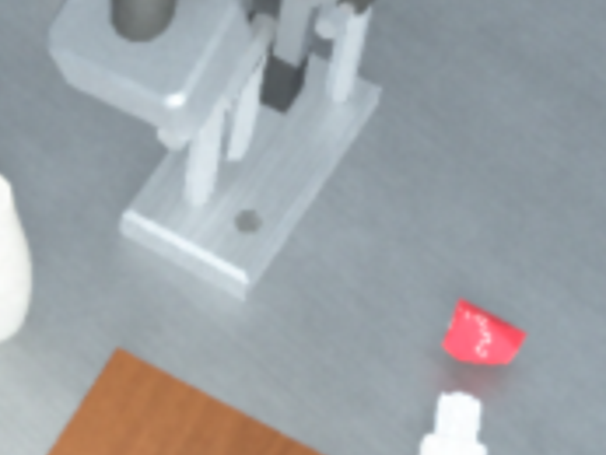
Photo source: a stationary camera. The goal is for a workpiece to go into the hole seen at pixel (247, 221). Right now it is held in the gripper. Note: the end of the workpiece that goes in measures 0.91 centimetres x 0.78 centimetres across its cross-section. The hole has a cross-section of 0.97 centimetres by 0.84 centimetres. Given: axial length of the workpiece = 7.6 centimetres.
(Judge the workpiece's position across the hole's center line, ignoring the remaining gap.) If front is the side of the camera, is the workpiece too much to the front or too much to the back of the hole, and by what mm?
Too much to the back, 20.8 mm.
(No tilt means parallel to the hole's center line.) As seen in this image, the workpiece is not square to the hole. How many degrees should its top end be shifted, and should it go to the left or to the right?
2.3 degrees, to the left
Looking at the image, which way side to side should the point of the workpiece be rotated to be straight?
Right
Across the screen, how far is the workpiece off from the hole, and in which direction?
8.1 mm to the left
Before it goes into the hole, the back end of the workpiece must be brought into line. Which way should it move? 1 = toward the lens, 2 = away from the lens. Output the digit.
2
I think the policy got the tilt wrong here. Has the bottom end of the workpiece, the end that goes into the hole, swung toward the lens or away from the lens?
away
